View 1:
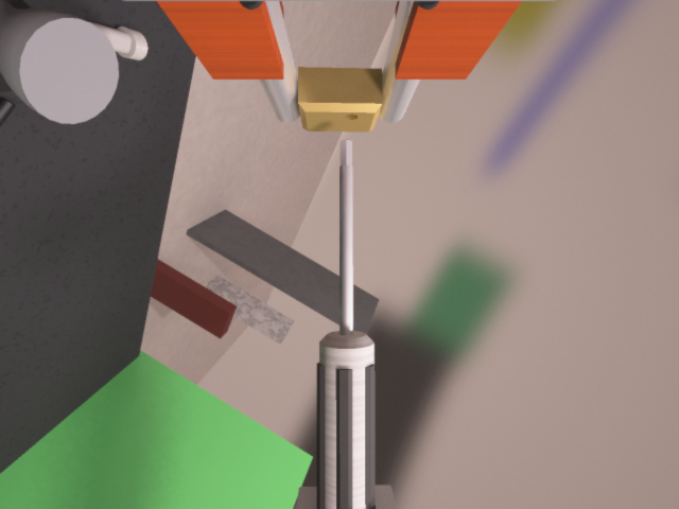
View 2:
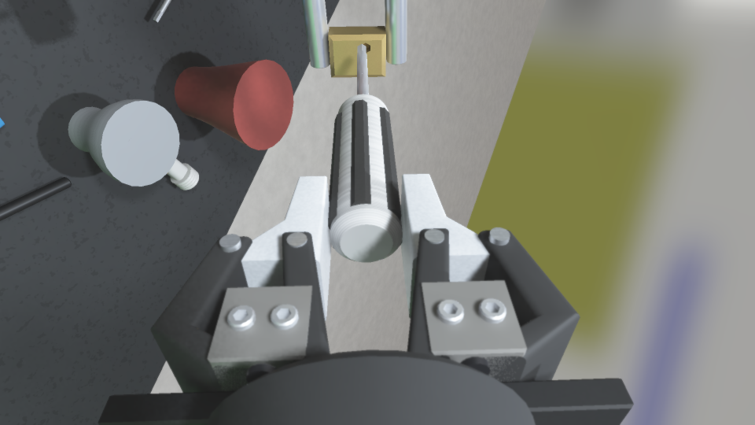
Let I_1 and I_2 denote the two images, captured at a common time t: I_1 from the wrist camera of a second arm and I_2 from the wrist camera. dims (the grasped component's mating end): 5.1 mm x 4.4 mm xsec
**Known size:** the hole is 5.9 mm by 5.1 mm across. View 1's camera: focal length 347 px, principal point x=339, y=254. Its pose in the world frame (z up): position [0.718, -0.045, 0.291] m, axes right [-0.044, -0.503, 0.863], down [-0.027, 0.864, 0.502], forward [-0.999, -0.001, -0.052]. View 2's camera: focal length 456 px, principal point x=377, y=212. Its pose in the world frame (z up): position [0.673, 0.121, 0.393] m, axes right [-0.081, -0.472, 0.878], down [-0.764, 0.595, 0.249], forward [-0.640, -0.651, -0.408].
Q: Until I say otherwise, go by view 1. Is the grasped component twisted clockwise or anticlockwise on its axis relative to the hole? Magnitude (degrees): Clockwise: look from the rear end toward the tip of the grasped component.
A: 0.0 deg
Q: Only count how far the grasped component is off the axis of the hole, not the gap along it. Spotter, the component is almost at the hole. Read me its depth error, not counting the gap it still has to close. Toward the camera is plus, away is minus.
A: +4.0 mm
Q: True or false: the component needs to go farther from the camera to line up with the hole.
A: True
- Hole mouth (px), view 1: x=351, y=117
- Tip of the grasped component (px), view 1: x=346, y=141
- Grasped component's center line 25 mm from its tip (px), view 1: x=346, y=205
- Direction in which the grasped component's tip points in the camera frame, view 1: [0.00, -1.00, 0.03]
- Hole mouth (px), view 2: x=365, y=48
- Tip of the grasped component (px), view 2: x=361, y=48
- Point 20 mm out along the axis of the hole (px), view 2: x=366, y=62
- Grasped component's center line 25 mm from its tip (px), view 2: x=362, y=67
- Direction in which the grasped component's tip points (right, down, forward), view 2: [-0.04, -0.64, 0.77]
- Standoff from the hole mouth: 11.1 mm
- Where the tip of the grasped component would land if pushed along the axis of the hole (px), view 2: x=361, y=41
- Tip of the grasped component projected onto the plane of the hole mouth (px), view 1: x=346, y=112
